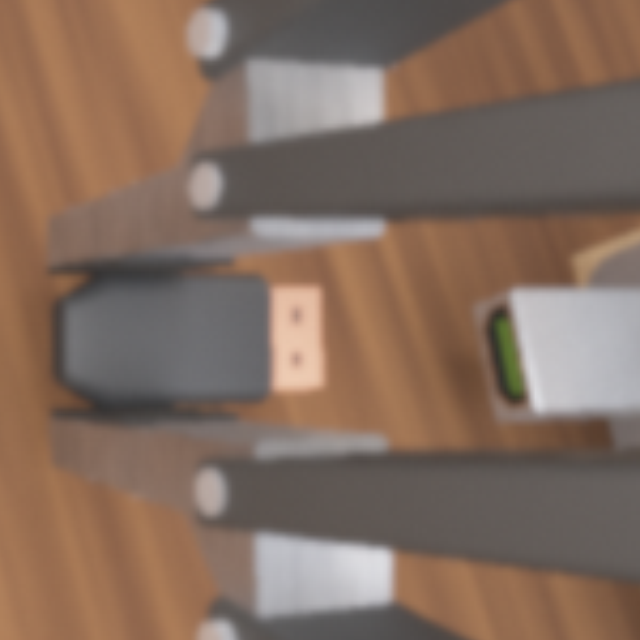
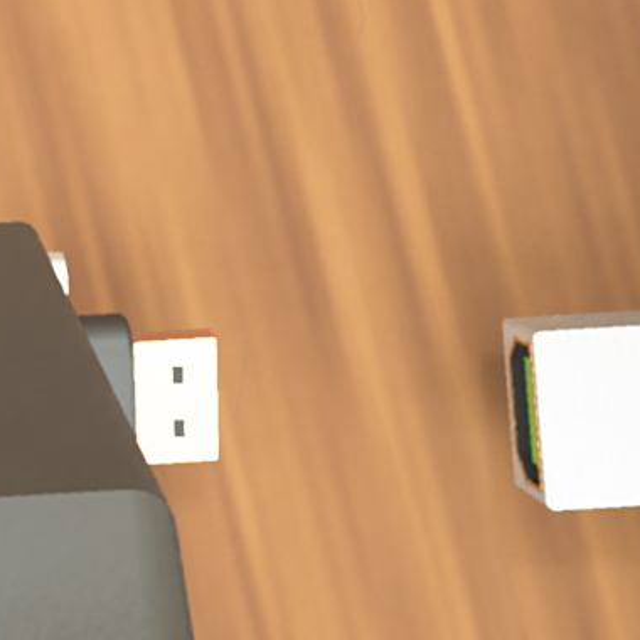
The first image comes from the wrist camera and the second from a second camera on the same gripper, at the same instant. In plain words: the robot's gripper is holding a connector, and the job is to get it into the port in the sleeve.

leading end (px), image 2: (213, 389)
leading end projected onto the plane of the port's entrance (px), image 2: (515, 371)

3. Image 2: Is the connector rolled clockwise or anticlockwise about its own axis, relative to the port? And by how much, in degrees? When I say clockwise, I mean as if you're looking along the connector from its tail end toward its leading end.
14° clockwise
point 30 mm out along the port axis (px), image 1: (338, 361)
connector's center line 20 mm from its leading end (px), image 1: (190, 339)

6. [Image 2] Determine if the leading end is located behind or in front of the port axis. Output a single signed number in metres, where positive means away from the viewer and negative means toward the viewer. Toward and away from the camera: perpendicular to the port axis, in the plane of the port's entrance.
0.0006

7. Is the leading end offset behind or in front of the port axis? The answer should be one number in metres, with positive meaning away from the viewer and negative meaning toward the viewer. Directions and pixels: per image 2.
0.0006
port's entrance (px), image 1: (503, 356)

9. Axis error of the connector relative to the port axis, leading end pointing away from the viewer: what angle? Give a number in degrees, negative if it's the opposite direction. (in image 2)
0
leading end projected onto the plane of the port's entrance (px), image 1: (491, 334)
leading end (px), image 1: (312, 337)
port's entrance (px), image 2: (524, 411)
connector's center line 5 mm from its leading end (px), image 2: (167, 392)

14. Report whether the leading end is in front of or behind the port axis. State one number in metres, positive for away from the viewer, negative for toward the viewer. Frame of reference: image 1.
0.0024

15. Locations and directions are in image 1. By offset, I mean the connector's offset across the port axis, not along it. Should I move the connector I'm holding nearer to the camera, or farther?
I should move it nearer.
